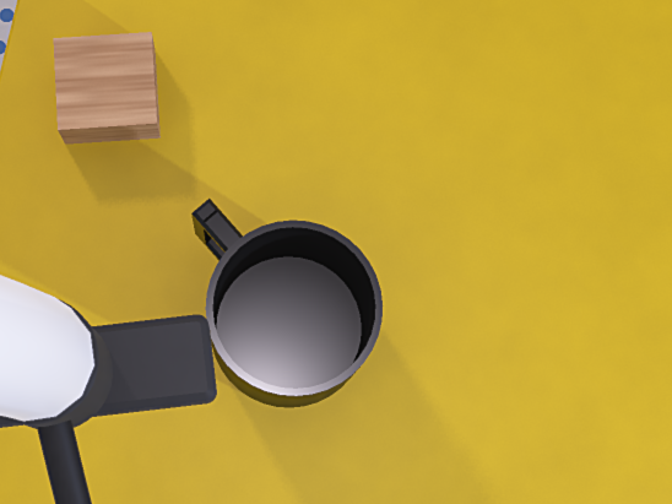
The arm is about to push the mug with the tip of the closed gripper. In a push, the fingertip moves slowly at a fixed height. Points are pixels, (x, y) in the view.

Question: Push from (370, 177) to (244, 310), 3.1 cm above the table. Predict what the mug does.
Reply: It slides, and turns counterclockwise by about 50° (seen from above).
